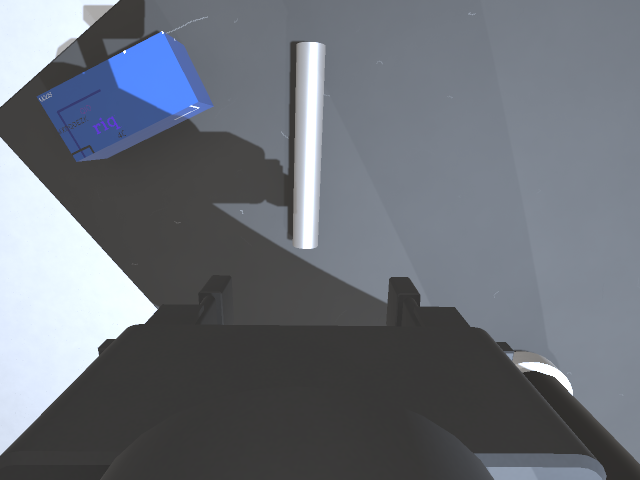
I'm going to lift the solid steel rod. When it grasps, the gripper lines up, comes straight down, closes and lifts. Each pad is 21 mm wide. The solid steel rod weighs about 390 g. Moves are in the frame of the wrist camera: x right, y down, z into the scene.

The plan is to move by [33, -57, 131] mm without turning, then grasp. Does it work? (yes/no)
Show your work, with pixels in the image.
Open fingertips: [312, 201] and [399, 203]
Their height above the table: 10 mm
Way in: a finger hits the solid steel rod at [306, 189].
Answer: no

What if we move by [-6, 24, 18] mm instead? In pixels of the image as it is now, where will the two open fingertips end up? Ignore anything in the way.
[230, 343] and [369, 344]

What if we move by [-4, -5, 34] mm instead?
[240, 281] and [368, 282]

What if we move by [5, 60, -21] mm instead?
[234, 464] and [411, 465]

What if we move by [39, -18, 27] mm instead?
[320, 256] and [452, 257]

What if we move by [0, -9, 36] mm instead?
[248, 272] and [375, 273]

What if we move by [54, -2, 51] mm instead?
[346, 283] and [464, 284]

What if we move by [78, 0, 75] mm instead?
[380, 281] and [486, 282]

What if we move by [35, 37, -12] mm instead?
[310, 394] and [476, 395]
